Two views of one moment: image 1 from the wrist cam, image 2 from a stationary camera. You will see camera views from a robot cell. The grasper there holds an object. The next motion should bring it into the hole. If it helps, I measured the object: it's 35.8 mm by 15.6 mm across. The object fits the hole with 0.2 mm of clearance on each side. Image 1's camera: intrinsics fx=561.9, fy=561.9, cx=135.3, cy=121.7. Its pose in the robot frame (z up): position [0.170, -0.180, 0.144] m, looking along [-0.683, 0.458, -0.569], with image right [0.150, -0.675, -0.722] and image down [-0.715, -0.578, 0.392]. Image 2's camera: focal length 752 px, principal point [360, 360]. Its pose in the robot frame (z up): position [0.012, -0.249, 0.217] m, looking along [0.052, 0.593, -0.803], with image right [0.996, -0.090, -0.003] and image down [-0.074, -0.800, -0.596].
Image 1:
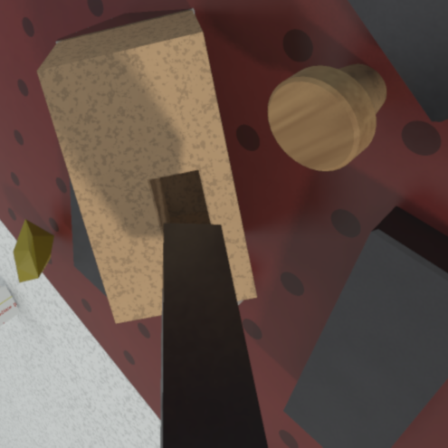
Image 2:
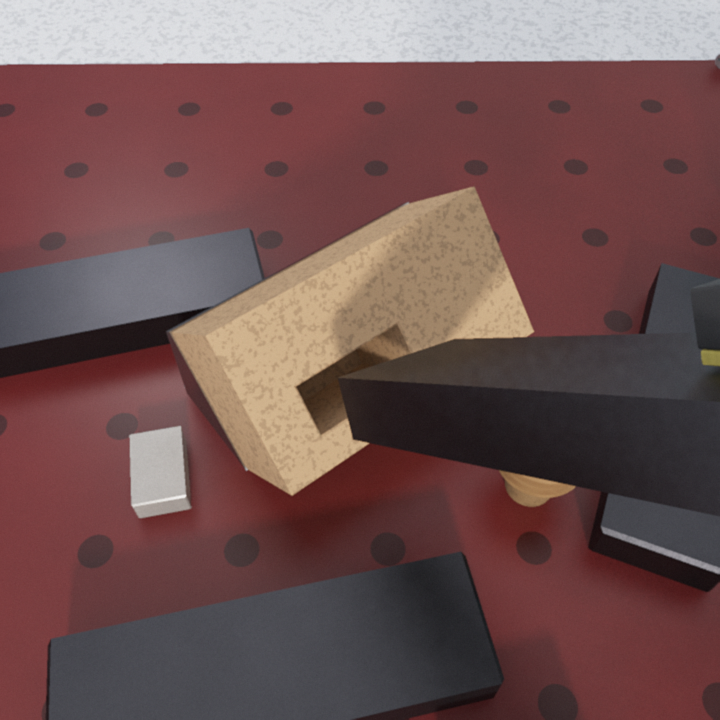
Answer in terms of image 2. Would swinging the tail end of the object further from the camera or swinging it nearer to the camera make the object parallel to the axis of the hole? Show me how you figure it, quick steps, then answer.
Tip at [403, 387]
50 mm back along its center line: [543, 397]
If it were straight, that would be at [531, 409]
The difference has a component of 9.6 px further from the camera
At about 4.07 px/mm, that's 9.6 / 4.07 = 2.4 mm
Its tail end leans asin(2.4 / 50) = 3° that way, so its tip points nearer to the camera
=> Nearer
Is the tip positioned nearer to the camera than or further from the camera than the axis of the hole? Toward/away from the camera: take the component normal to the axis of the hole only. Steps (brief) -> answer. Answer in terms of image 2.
Image 2: tip at [403, 387], hole at [360, 378]
Image 1: tip at [190, 279], hole at [185, 224]
Let g be the gap along the axis, d the offset away from image 2's camera, and s the offset downward in image 2
s ≈ 0.3 mm
In image 2 it looks 10.8 mm out along the axis: 0.45 g + 0.89 d = 10.8
In image 1 it looks 15.3 mm out along the axis: 0.51 g - 0.72 d + 0.47 s = 15.3
Solving: g = 27.3 mm, d = -1.7 mm
=> Nearer
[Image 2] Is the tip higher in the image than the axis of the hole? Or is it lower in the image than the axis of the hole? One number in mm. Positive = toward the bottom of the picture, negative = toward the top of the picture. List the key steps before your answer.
Tip at [403, 387], hole at [360, 378]
Gap along the axis ≈ 27.4 mm
Pushed straight in, it lands at [355, 378]
Its miss has a component of 1.0 px toward the bottom of the picture
Scale that way ≈ 3.51 px/mm
Offset = 1.0 / 3.51 = 0.3 mm
=> +0.3
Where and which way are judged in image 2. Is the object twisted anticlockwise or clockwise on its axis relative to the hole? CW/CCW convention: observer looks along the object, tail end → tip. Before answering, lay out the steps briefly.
Across its tip, its midline runs from [397, 361] to [408, 412]
Matched to the hole, that would run from [392, 364] to [413, 409]
So it's rolled about 14° clockwise
=> Clockwise
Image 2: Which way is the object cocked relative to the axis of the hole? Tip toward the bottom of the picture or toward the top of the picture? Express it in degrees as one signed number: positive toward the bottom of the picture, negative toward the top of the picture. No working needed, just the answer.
+3
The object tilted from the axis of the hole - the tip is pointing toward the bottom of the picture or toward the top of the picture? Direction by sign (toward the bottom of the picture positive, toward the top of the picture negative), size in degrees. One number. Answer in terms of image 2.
+3
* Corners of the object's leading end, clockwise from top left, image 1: [167, 225], [216, 226], [211, 330], [165, 329]
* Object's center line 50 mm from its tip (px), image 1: [200, 418]
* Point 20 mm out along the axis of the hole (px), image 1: [190, 259]
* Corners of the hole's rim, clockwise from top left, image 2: [296, 386], [398, 323], [420, 371], [321, 435]
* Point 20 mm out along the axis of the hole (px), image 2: [394, 384]
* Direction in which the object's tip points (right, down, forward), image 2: [-0.49, -0.01, 0.87]
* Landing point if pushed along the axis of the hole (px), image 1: [184, 228]
